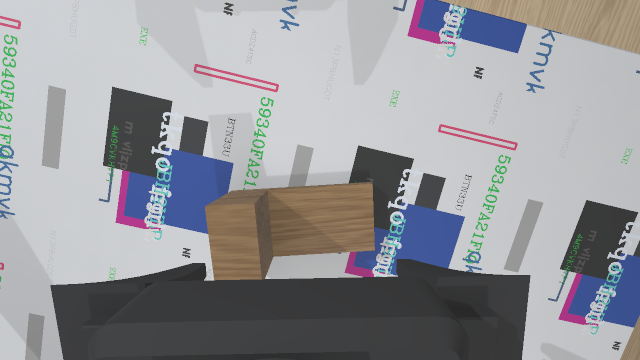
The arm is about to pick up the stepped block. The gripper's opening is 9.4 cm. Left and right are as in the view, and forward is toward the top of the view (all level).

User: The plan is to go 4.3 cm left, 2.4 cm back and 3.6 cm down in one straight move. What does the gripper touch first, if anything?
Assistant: Nothing
